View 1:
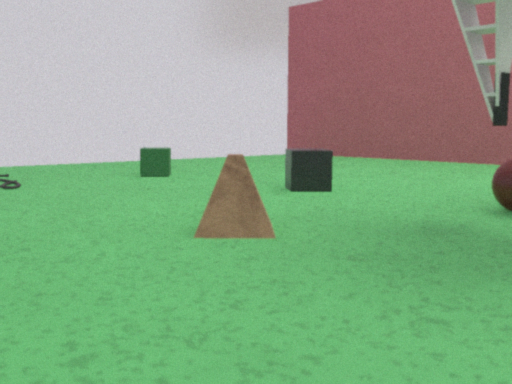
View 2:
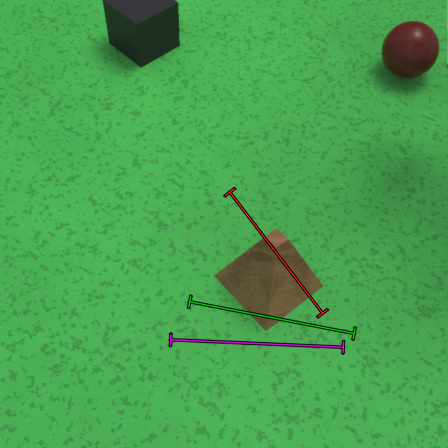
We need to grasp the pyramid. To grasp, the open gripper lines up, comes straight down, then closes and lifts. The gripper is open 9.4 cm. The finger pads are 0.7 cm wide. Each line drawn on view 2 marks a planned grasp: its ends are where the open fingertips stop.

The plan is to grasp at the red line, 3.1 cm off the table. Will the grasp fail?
No
